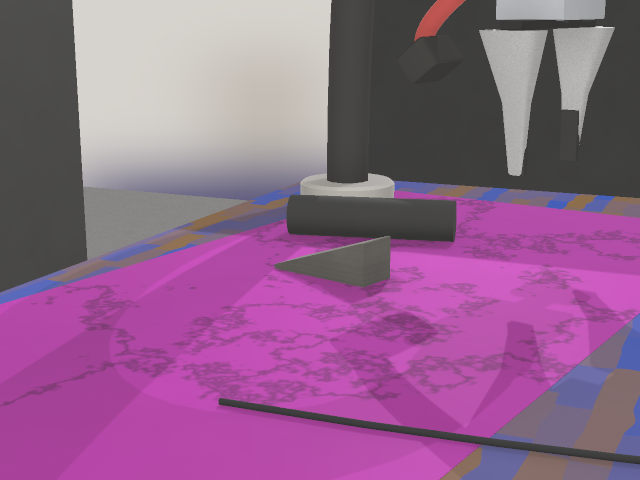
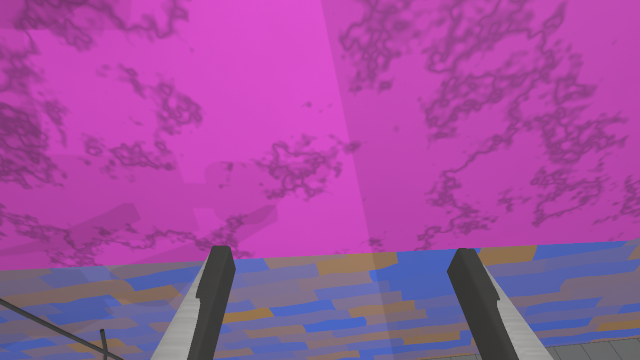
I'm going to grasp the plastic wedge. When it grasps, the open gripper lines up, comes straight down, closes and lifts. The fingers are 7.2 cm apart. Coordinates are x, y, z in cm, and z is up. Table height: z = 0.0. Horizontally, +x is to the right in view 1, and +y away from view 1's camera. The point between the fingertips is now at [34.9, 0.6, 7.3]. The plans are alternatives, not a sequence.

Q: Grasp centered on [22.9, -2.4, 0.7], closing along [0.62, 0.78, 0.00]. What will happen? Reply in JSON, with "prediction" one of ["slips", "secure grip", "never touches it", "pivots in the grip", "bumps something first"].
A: {"prediction": "secure grip"}

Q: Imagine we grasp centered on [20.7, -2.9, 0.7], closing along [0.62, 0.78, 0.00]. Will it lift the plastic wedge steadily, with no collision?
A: Yes.

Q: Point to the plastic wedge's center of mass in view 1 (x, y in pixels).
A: [343, 261]
